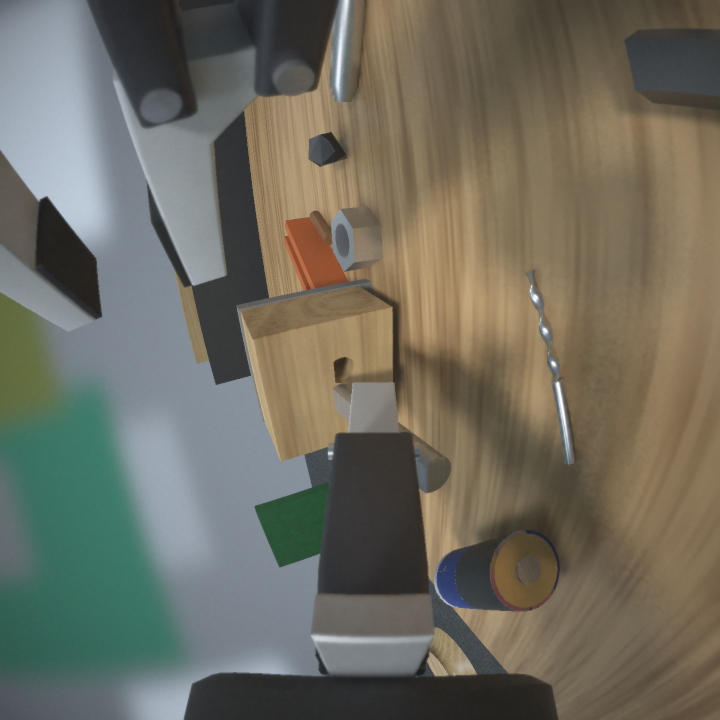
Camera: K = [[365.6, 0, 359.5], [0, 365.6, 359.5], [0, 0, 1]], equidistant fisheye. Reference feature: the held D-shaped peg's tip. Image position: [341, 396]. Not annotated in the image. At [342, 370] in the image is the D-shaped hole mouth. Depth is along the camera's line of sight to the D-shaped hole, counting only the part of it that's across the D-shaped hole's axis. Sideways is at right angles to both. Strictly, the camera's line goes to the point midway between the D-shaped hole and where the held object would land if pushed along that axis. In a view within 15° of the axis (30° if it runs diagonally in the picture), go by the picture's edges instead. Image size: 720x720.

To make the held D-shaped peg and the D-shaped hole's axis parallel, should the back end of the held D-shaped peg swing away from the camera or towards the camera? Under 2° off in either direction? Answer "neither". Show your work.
If it were straight, the held D-shaped peg would be seen about 39° from end-on
It's seen about 33° from end-on
Its back end leans 39 - 33 = 6° towards the camera, so its leading end points away from the camera
=> Away
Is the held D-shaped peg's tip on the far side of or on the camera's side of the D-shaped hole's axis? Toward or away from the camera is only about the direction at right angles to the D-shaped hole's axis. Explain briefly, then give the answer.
Leading end at [341, 396], D-shaped hole at [342, 370]
Gap along the axis ≈ 8.7 mm
Pushed straight in, it lands at [334, 388]
Its miss has a component of 9.1 px away from the camera
Scale that way ≈ 1.56 px/mm
Offset = 9.1 / 1.56 = 5.8 mm
=> Far side
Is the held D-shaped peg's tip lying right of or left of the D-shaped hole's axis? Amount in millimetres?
Left, 8.7 mm
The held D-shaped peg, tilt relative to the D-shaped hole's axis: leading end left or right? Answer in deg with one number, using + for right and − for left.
-7
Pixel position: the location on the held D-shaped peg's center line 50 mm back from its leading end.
[394, 442]
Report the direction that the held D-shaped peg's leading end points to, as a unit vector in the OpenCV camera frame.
[-0.46, -0.27, 0.85]
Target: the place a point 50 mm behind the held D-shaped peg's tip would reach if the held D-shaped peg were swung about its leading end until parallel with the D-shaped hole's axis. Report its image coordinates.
[389, 459]
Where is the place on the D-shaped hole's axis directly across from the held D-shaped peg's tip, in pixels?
[349, 378]
